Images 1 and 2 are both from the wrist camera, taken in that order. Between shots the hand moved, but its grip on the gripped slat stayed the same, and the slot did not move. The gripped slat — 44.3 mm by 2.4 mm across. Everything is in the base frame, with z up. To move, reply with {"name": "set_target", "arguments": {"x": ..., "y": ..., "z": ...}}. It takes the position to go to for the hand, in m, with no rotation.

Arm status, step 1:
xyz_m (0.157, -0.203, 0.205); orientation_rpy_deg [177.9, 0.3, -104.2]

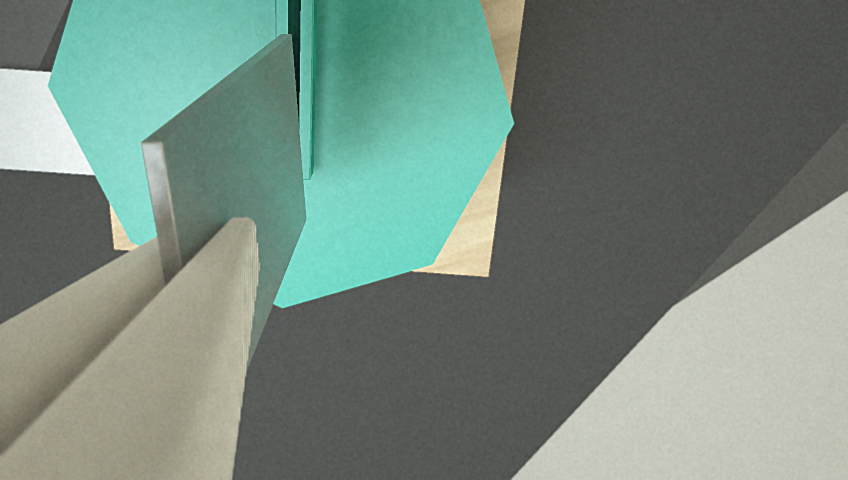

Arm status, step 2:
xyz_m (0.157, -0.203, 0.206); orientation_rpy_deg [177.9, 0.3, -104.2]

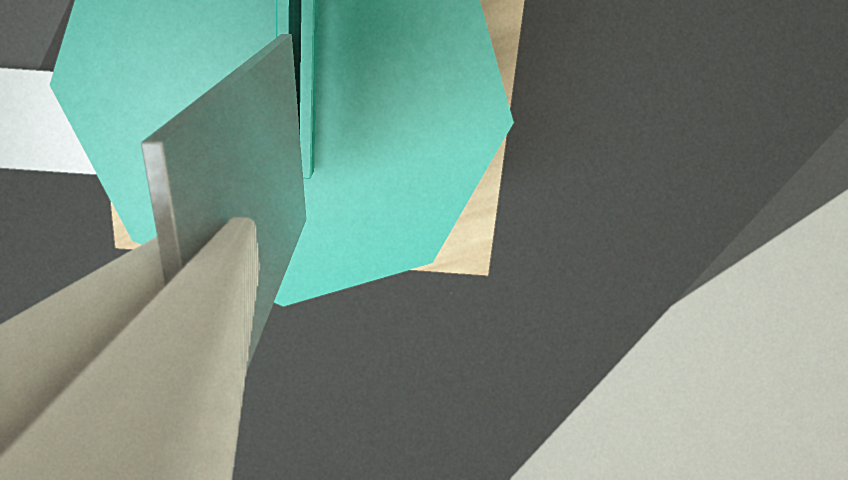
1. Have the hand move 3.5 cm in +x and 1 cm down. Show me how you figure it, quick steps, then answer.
Now at (0.157, -0.203, 0.206)
Move by (0.035, 0.000, -0.010)
x: 0.157 + 0.035 = 0.192
y: -0.203 + 0.000 = -0.203
z: 0.206 - 0.010 = 0.196
Answer: {"name": "set_target", "arguments": {"x": 0.192, "y": -0.203, "z": 0.196}}
